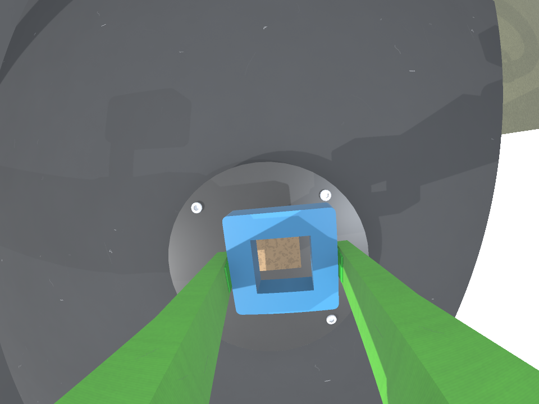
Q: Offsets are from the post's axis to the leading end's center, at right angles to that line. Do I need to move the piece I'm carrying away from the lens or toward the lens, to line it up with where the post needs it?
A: I need to move it away from the lens.
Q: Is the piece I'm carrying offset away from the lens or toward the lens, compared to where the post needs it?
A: It's offset toward the lens.
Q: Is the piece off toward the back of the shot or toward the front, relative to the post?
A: Toward the front
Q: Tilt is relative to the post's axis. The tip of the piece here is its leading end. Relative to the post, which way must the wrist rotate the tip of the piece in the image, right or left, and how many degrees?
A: Left, 3 degrees
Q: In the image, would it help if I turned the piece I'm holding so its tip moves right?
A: No
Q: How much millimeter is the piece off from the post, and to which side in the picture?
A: 3 mm to the right
